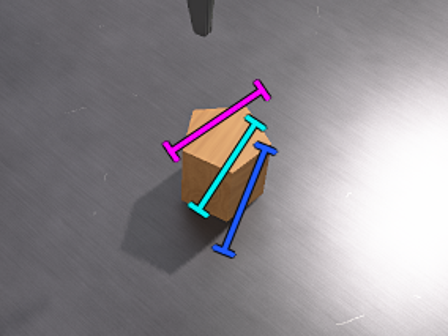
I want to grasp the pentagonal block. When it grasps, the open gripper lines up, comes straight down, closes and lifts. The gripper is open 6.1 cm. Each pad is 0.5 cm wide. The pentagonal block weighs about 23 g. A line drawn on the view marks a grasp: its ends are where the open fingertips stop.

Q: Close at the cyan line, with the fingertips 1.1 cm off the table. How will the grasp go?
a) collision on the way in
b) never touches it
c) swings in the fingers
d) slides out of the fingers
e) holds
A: e
